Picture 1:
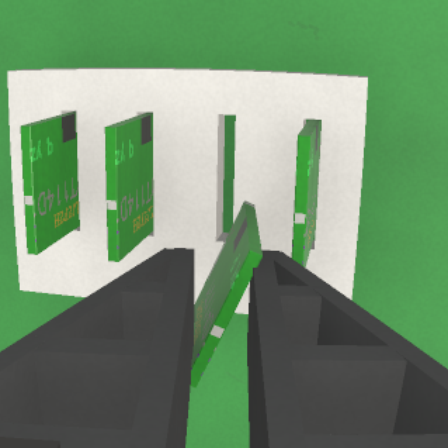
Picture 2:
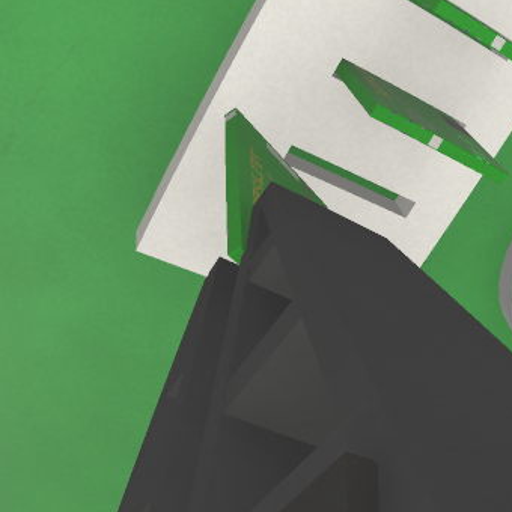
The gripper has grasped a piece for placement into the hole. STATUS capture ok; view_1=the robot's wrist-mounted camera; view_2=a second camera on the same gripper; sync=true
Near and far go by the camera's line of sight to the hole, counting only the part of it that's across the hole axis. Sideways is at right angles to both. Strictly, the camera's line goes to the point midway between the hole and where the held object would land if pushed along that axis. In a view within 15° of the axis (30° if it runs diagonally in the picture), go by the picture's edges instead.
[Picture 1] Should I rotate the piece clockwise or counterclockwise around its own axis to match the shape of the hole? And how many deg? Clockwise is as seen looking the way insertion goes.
counterclockwise, 23°
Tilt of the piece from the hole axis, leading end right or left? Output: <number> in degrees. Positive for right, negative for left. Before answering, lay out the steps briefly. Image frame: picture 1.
Leading end at (223, 257)
30 mm back along its center line: (221, 317)
If it were straight, that would be at (184, 316)
The difference has a component of 36.8 px right
At about 6.38 px/mm, that's 36.8 / 6.38 = 5.8 mm
Its rear end leans asin(5.8 / 30) = 11° that way, so its leading end points left
Answer: -11
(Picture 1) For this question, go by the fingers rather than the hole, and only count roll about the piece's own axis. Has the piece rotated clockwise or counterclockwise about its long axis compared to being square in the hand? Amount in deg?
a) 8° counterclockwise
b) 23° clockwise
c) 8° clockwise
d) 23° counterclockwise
b
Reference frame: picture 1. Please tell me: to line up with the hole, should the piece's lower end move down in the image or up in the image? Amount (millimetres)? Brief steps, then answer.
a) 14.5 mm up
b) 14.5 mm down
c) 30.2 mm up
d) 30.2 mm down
Leading end at (223, 257), hole at (225, 179)
Gap along the axis ≈ 3.9 mm
Pushed straight in, it lands at (227, 251)
Its miss has a component of 71.7 px down in the image
Scale that way ≈ 4.94 px/mm
Offset = 71.7 / 4.94 = 14.5 mm
Answer: a
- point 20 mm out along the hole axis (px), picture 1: (202, 202)
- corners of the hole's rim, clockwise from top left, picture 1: (218, 114), (235, 115), (232, 242), (215, 241)
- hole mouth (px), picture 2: (351, 183)
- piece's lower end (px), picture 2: (278, 162)
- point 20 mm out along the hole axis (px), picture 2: (385, 242)
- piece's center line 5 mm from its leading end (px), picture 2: (280, 180)
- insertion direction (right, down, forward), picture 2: [-0.19, -0.51, 0.84]
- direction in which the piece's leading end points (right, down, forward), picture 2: [-0.09, -0.66, 0.75]
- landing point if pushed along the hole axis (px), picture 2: (274, 152)
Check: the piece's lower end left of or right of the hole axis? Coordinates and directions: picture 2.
left
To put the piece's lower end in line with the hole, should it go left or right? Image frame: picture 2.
right
